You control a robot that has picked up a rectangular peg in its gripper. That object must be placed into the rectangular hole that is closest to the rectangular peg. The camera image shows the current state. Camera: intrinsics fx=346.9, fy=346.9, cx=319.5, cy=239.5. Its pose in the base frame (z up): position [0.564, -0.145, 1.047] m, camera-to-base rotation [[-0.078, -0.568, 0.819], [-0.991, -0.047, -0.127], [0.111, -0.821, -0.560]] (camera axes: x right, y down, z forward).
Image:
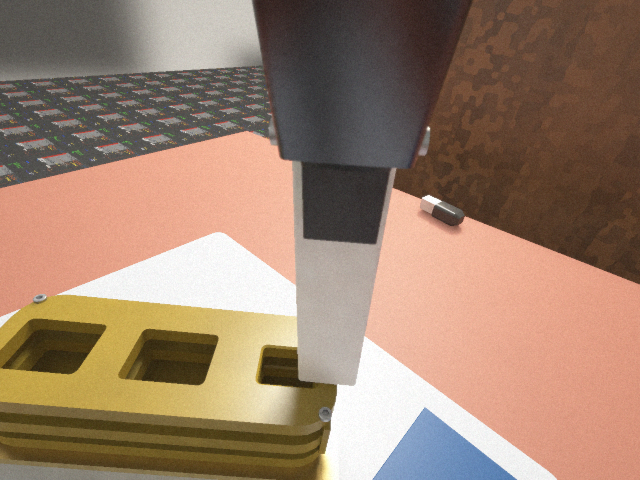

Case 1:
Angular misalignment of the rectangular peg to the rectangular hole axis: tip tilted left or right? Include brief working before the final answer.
Tip at x=328, y=363
50 mm back along its center line: x=333, y=293
If it were straight, that would be at x=344, y=283
The difference has a component of 9.7 px left
At about 2.62 px/mm, that's 9.7 / 2.62 = 3.7 mm
Its back end leans asin(3.7 / 50) = 4° that way, so its tip points right
Final answer: right

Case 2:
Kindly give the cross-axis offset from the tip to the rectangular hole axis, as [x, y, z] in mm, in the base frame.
[1.1, 18.4, 0.0]

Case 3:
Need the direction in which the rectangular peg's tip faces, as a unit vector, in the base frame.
[0.10, -0.09, -0.99]

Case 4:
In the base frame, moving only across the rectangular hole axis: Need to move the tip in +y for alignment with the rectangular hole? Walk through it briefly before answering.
Move right ≈ -18.3 mm, along [-0.18, -0.98, 0.00]
Move away from the camera ≈ -2.2 mm, along [0.98, -0.18, 0.00]
y: -18.3 × -0.98 + -2.2 × -0.18 = 18.3 mm
Final answer: yes

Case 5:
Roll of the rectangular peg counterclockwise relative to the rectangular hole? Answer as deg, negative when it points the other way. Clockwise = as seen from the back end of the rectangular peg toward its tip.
-4

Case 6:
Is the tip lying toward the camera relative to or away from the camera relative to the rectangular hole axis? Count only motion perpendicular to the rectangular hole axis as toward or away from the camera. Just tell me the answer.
away

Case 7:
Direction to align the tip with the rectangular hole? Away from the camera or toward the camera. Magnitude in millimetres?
toward, 2.2 mm

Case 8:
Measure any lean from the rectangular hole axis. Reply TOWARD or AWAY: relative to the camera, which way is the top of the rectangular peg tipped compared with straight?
TOWARD

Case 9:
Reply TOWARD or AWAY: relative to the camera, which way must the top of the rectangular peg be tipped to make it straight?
AWAY
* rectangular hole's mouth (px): x=288, y=365
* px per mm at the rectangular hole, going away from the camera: 1.8
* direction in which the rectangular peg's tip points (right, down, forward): [-0.03, 0.76, 0.65]
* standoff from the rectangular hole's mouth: 3.1 mm
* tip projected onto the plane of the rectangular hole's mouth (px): x=327, y=367
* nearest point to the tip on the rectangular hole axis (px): x=289, y=361
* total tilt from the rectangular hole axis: 8°
